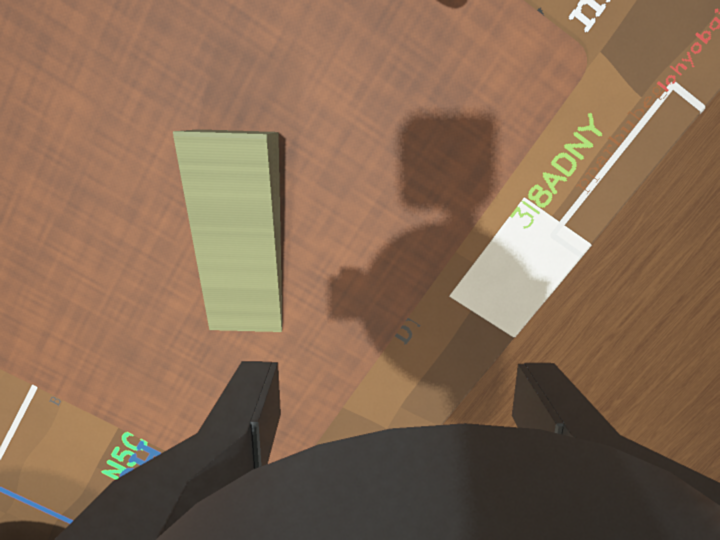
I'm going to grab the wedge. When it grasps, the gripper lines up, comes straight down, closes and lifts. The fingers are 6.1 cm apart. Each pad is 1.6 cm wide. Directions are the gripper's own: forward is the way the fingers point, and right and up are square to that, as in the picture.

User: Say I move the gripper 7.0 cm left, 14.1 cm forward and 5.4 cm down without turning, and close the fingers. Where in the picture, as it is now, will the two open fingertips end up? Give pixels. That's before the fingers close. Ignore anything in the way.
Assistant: [201, 337] and [307, 337]

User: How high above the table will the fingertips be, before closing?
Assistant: 0.3 cm

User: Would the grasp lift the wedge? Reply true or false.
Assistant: false

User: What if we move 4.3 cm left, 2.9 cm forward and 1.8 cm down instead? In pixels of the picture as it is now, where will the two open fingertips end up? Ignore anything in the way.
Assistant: [167, 387] and [352, 388]

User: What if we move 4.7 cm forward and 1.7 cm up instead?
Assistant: [299, 270] and [477, 271]

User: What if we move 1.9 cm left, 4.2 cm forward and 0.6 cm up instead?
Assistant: [243, 306] and [423, 307]
